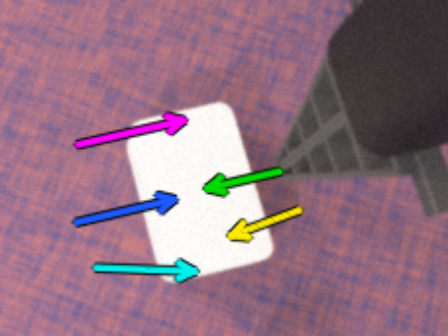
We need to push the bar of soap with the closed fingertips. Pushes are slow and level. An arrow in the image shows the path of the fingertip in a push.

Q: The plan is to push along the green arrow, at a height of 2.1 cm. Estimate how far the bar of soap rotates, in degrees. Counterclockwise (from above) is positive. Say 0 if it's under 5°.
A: 0
